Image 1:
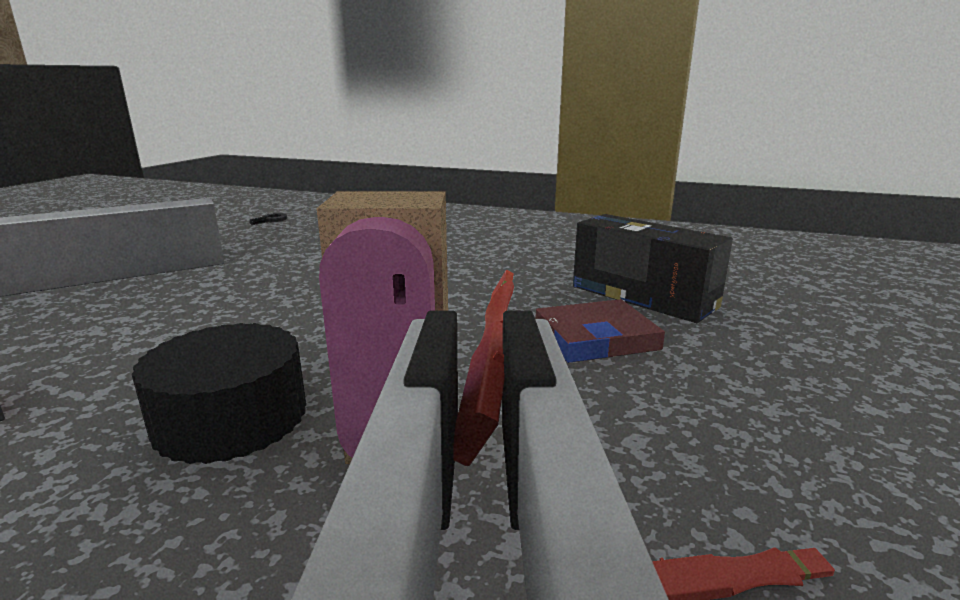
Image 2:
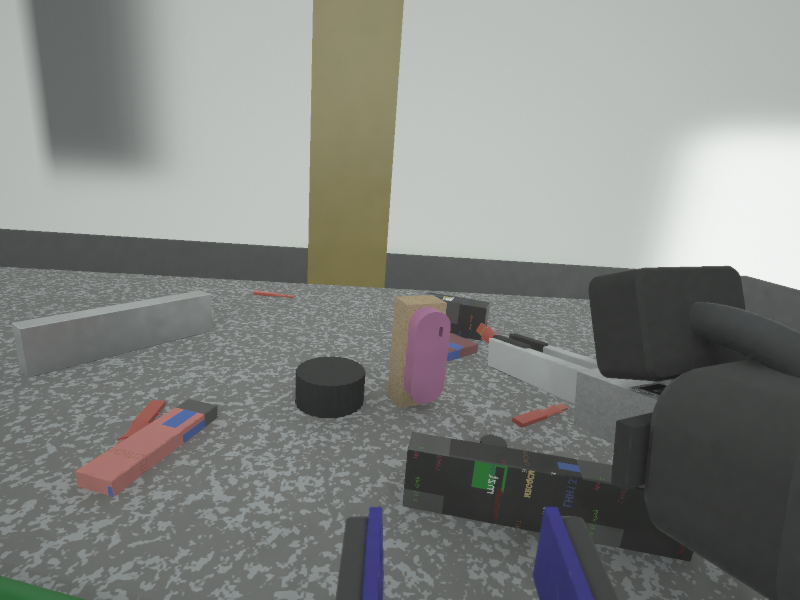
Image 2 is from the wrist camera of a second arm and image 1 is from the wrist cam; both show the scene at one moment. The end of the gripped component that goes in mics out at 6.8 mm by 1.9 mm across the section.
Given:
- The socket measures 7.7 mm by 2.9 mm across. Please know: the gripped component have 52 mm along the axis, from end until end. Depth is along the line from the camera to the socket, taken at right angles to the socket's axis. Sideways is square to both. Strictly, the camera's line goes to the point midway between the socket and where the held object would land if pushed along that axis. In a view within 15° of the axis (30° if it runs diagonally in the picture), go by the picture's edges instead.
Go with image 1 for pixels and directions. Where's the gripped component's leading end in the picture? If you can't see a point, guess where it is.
(502, 283)

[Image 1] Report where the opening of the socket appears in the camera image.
(399, 289)

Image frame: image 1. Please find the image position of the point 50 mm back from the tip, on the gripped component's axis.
(474, 431)

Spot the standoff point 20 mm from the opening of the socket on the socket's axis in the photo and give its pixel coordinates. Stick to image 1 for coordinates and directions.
(386, 324)

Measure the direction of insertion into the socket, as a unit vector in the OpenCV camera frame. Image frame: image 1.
[0.00, -0.38, 0.93]

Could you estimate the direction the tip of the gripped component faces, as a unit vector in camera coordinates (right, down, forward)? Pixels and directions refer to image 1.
[0.12, -0.44, 0.89]

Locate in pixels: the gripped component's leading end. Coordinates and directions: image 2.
(479, 327)

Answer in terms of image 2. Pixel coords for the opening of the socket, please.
(440, 332)

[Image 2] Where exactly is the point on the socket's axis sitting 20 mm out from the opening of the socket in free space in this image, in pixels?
(456, 343)

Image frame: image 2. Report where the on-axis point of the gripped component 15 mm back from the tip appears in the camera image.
(490, 336)

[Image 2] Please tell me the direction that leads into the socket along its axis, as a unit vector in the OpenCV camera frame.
[-0.41, -0.28, 0.87]

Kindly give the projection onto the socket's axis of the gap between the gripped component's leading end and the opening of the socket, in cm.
0.9 cm

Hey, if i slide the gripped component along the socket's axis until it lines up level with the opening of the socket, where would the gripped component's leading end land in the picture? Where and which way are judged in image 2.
(471, 322)

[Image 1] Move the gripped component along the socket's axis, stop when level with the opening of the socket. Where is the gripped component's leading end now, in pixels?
(501, 269)

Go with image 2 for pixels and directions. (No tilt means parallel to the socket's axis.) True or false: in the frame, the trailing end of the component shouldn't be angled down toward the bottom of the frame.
True

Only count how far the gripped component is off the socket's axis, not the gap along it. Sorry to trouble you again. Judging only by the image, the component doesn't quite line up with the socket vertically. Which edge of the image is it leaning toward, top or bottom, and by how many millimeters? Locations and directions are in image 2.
Top, 17 mm

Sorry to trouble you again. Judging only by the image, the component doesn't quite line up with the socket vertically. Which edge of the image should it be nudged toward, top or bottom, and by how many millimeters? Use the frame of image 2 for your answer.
Bottom, 17 mm

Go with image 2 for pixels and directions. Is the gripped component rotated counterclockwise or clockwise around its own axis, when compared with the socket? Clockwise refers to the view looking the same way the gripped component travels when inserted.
clockwise

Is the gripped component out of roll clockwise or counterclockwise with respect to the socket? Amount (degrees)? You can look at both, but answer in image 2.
clockwise, 28 degrees

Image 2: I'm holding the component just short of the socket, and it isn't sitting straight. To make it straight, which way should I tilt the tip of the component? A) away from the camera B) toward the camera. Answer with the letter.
B

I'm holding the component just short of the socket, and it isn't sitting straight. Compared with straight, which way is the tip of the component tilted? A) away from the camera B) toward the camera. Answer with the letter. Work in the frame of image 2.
A

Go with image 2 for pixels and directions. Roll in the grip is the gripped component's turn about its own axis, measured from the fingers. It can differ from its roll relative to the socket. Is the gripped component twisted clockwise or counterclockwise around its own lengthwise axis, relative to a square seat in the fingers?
clockwise

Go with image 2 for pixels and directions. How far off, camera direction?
18 mm too far from the camera.

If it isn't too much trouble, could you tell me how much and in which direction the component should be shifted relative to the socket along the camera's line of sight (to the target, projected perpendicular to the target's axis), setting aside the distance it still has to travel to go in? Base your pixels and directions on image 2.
18 mm toward the camera

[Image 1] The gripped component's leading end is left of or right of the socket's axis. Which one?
right

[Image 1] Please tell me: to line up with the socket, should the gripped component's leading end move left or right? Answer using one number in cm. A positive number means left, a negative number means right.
2.3
